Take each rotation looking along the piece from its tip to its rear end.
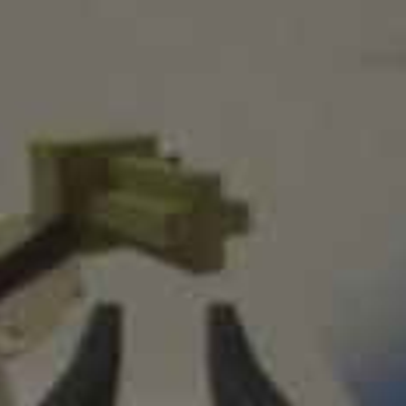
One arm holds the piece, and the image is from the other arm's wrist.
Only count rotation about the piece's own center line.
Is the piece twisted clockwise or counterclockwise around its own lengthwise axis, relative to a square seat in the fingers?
clockwise
